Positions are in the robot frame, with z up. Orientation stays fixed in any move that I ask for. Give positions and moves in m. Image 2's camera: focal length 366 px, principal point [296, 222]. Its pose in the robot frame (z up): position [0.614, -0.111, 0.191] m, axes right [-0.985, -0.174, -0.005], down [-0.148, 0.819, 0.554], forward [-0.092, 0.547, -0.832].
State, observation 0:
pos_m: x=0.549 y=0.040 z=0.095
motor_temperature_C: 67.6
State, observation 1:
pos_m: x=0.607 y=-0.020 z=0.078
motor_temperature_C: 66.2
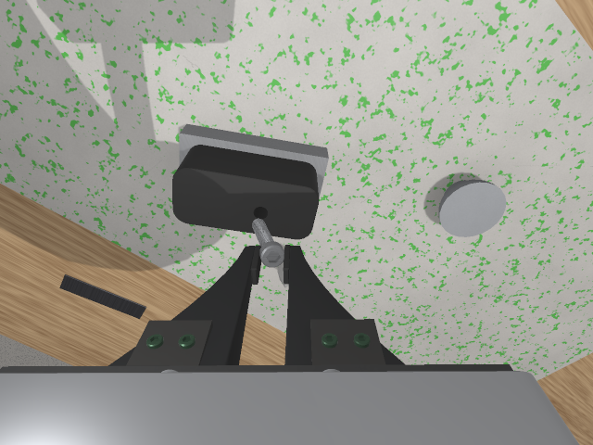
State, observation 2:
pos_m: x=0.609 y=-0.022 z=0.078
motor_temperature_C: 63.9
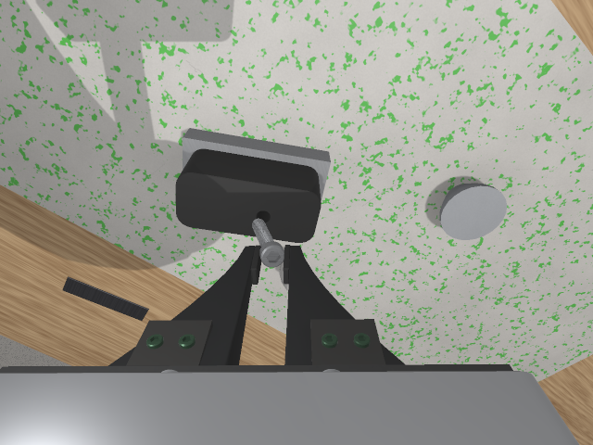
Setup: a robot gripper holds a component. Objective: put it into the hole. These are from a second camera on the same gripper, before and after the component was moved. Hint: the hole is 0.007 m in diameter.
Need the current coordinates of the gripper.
x=0.609 y=-0.022 z=0.078
